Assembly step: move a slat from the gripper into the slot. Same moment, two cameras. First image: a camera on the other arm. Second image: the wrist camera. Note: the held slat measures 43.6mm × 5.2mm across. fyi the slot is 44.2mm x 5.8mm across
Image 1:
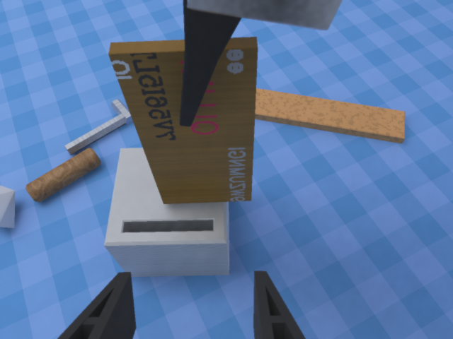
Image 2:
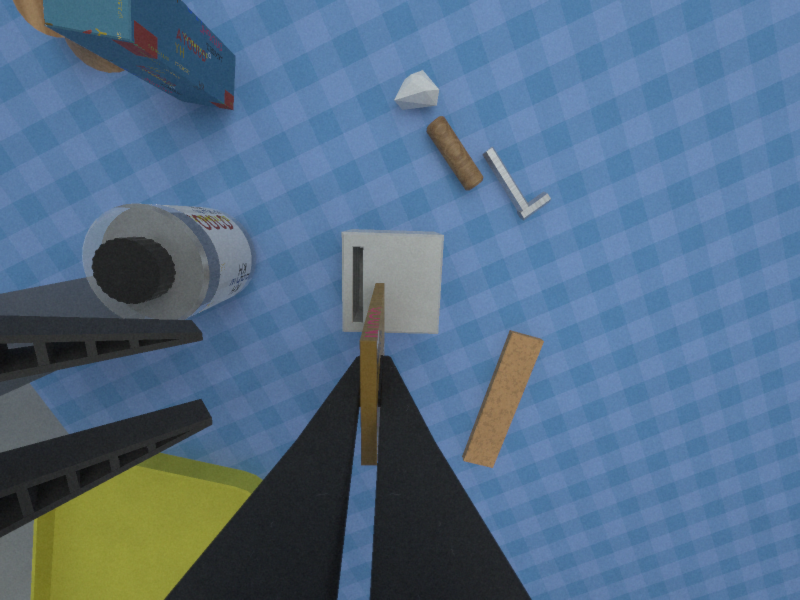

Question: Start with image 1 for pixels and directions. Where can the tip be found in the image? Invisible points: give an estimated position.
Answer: [207, 198]
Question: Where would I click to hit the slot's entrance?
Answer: [168, 225]
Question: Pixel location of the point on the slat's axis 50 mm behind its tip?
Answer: [197, 137]
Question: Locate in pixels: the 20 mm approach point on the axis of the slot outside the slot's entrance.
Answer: [160, 206]
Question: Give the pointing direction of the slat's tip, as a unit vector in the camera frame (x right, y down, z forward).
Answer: [0.02, 0.53, 0.85]
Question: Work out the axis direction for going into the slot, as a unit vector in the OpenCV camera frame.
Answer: [0.02, 0.53, 0.85]
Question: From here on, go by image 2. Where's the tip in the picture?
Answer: [380, 319]
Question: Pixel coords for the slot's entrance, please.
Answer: [357, 285]
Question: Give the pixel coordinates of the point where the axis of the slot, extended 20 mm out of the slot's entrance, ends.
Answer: [354, 293]
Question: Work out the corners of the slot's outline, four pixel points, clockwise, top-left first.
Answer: [352, 247], [363, 247], [362, 322], [352, 322]
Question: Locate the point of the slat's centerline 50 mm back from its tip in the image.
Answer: [375, 352]
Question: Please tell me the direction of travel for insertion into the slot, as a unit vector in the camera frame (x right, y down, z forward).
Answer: [-0.02, -0.23, 0.97]
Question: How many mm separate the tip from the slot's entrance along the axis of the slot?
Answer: 2.7 mm
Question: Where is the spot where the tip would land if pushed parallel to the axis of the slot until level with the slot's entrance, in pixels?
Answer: [380, 318]
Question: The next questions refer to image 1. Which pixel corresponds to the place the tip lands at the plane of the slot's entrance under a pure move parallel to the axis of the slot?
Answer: [207, 200]
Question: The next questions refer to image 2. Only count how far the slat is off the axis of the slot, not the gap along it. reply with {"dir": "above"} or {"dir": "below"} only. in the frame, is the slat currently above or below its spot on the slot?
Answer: {"dir": "below"}
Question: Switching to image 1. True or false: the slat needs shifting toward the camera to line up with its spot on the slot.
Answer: True
